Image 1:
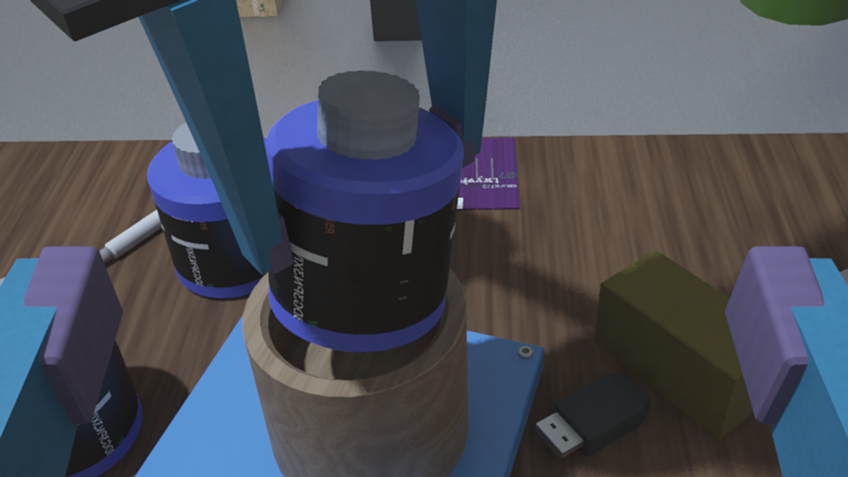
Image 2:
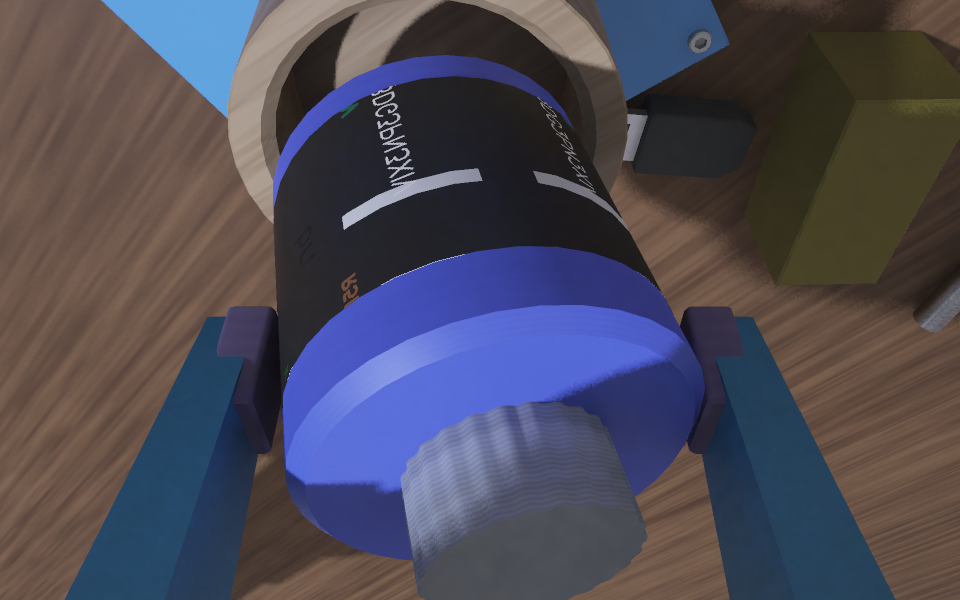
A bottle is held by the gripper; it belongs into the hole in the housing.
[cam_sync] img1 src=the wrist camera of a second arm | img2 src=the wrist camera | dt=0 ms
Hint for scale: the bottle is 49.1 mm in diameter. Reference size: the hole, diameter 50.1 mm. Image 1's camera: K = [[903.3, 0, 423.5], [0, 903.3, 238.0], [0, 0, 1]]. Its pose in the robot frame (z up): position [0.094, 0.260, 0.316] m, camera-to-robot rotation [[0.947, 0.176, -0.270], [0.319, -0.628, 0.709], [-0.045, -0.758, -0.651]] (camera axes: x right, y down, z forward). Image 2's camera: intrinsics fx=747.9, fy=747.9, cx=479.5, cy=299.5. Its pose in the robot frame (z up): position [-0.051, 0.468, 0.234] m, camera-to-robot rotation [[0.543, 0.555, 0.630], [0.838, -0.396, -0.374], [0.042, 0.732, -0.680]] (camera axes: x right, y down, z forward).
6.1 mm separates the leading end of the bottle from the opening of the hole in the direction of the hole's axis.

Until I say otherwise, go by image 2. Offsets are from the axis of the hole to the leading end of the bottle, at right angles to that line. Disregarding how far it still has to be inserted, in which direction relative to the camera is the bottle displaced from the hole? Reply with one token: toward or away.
away

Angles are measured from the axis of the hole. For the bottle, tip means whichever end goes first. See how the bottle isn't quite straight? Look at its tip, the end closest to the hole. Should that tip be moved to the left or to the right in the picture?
Right

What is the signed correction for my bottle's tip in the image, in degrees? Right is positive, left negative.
9.9°

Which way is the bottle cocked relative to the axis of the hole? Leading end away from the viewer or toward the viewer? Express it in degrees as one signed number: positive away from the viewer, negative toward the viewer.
0.9

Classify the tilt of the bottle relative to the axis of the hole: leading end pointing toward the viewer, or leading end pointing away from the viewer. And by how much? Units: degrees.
0.9° away

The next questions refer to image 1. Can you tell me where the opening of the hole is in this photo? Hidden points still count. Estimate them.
(354, 308)

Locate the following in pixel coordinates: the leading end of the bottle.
(357, 298)

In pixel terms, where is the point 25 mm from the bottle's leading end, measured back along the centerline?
(361, 224)

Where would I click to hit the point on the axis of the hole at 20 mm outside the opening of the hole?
(347, 256)

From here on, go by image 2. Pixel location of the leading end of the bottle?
(430, 191)

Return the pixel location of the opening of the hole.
(431, 153)

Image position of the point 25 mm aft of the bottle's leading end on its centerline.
(461, 301)

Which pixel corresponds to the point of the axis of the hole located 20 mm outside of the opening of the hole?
(430, 236)

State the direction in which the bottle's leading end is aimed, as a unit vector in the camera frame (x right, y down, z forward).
[-0.21, -0.71, 0.67]

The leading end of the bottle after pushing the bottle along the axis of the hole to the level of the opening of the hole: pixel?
(430, 167)

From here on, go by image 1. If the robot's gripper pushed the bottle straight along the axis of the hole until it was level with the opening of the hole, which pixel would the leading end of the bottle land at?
(359, 313)
